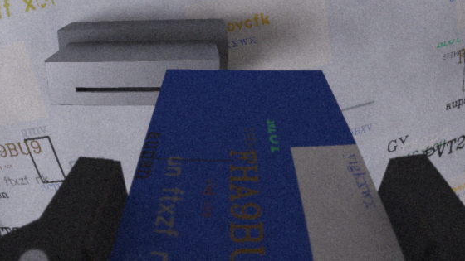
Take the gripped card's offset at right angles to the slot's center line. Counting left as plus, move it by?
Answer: 40 mm

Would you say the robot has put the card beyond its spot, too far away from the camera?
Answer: No

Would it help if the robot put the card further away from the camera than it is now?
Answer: Yes

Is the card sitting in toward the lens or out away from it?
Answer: in

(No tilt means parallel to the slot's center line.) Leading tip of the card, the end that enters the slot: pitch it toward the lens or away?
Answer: Away

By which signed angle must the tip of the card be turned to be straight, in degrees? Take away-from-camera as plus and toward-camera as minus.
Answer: +10.7°

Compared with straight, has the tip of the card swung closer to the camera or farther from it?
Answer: closer

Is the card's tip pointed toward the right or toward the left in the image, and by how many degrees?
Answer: Toward the right, 4.5°
